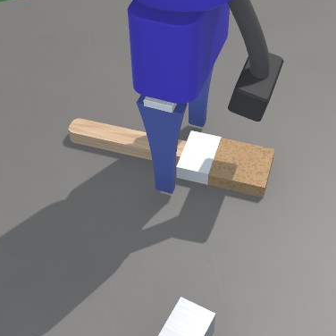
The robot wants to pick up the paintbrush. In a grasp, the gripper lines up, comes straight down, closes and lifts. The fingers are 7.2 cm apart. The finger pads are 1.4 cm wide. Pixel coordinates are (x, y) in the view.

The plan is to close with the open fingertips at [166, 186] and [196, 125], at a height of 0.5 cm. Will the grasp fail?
No
